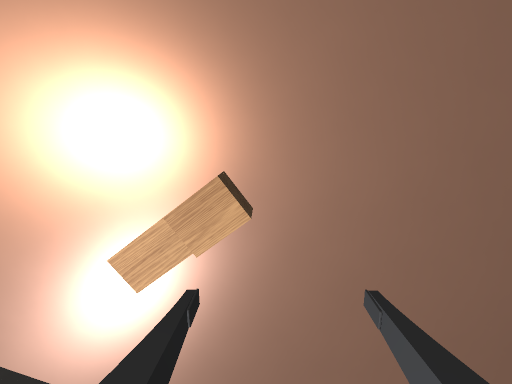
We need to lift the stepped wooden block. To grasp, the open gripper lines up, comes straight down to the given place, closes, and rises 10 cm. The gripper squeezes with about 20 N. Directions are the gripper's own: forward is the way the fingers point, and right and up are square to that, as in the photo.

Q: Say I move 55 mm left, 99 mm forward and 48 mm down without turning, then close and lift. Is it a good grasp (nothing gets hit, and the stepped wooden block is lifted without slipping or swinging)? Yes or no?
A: No
